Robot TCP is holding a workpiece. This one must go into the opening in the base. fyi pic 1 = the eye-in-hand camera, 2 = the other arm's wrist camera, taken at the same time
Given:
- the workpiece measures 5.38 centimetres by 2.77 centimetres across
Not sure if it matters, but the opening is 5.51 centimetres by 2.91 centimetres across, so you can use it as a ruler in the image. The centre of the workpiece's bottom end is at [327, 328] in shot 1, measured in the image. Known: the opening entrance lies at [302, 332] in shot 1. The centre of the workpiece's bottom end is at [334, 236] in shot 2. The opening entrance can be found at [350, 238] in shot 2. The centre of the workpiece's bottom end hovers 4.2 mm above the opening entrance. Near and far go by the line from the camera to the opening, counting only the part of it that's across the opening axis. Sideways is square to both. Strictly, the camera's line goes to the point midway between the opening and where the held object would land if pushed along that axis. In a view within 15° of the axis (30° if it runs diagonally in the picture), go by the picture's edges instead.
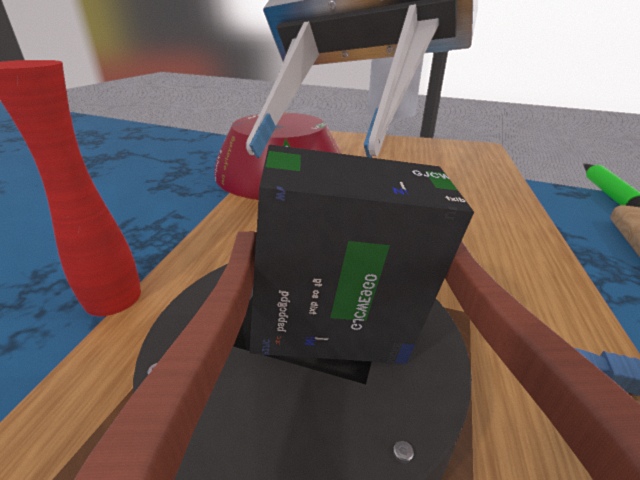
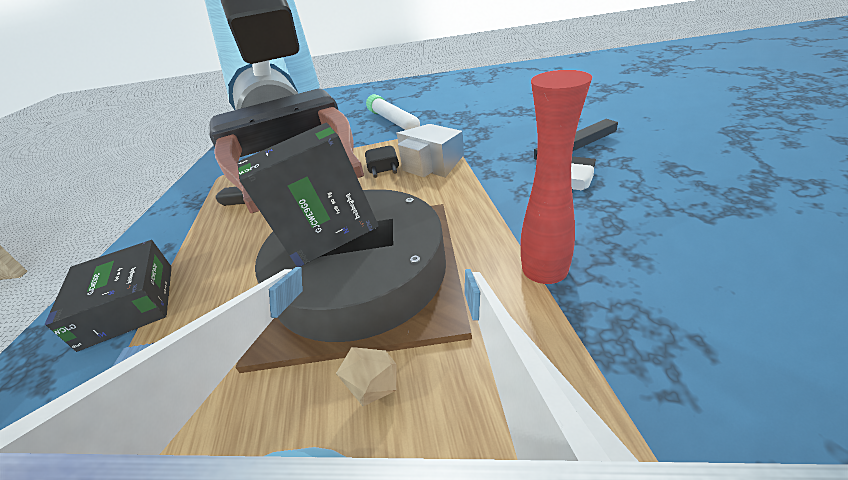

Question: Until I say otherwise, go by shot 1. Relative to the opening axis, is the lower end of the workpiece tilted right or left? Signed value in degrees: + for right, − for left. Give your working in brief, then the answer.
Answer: Lower end at [327, 328]
50 mm back along its center line: [354, 211]
If it were straight, that would be at [331, 207]
The difference has a component of 23.1 px right
At about 3.4 px/mm, that's 23.1 / 3.4 = 6.8 mm
Its rear end leans asin(6.8 / 50) = 8° that way, so its lower end points left
Answer: -8
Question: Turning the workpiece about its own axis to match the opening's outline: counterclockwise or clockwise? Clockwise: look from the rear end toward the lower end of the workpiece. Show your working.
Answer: Across its lower end, its midline runs from [255, 322] to [396, 333]
Matched to the opening, that would run from [262, 304] to [397, 353]
So it's rolled about 21° counterclockwise
Answer: clockwise
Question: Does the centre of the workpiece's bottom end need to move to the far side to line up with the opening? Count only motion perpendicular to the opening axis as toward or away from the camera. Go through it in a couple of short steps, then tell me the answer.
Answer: Shot 1: lower end at [327, 328], opening at [302, 332]
Shot 2: lower end at [334, 236], opening at [350, 238]
Let g be the gap along the axis, d the offset away from shot 1's camera, and s the offset to the right in shot 1
s ≈ 9.2 mm
In shot 1 it looks 1.3 mm out along the axis: 0.69 g + 0.73 d - 0.03 s = 1.3
In shot 2 it looks 4.1 mm out along the axis: 0.82 g - 0.57 d - 0.04 s = 4.1
Solving: g = 4.2 mm, d = -1.8 mm
Answer: yes
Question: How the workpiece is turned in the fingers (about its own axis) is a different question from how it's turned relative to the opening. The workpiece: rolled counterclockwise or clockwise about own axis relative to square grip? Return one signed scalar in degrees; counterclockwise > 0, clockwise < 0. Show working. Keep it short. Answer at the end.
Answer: Across its lower end, its midline runs from [255, 322] to [396, 333]
Square in the fingers, that would run from [255, 323] to [396, 333]
So it's rolled about 0°
Answer: 0
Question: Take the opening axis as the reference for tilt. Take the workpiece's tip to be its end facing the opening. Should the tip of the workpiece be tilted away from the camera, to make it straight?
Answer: No
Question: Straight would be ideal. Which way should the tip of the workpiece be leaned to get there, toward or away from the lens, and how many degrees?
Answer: Toward the lens, 2°
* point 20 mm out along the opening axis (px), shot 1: [302, 292]
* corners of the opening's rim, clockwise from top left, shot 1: [254, 293], [381, 323], [365, 384], [218, 342]
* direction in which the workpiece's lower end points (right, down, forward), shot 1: [-0.15, 0.82, 0.56]
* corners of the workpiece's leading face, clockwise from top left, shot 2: [292, 245], [365, 208], [378, 226], [298, 267]
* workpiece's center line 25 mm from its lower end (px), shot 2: [316, 204]
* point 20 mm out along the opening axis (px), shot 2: [342, 212]
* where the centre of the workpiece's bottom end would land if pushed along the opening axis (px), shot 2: [336, 241]
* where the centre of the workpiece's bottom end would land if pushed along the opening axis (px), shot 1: [327, 336]
